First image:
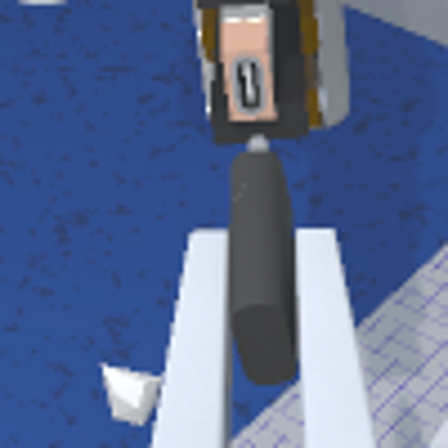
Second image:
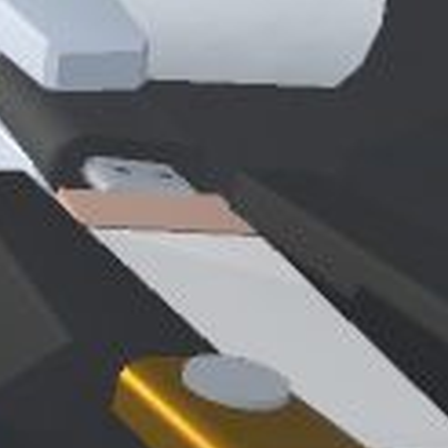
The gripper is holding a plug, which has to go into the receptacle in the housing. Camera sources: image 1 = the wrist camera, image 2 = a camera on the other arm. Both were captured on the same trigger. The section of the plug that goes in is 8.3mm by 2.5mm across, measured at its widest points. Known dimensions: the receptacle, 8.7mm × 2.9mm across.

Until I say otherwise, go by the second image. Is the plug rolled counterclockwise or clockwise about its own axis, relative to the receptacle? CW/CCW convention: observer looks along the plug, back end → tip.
counterclockwise
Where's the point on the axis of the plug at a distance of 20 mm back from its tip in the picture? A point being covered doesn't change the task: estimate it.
[86, 129]
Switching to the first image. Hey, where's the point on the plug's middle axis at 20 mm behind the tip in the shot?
[263, 250]
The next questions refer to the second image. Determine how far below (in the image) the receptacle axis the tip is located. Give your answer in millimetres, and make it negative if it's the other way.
1
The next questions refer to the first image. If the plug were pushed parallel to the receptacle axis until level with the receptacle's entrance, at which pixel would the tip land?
[260, 113]
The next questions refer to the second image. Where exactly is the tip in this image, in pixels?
[152, 198]
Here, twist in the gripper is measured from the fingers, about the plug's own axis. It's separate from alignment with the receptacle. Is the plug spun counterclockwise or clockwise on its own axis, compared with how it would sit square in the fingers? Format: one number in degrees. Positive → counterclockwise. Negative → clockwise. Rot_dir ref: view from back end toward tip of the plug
9
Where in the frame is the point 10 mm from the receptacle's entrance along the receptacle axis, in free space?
[98, 187]
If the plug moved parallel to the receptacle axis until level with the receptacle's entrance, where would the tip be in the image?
[194, 247]
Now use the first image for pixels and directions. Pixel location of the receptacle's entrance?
[248, 85]
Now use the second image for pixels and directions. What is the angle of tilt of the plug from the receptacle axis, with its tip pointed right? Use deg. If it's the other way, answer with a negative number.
2
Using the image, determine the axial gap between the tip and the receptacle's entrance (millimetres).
11
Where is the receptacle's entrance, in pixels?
[131, 229]
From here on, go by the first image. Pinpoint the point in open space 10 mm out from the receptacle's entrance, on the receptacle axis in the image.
[249, 125]
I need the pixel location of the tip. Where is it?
[262, 159]
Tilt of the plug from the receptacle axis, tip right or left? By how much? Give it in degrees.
1 degree right
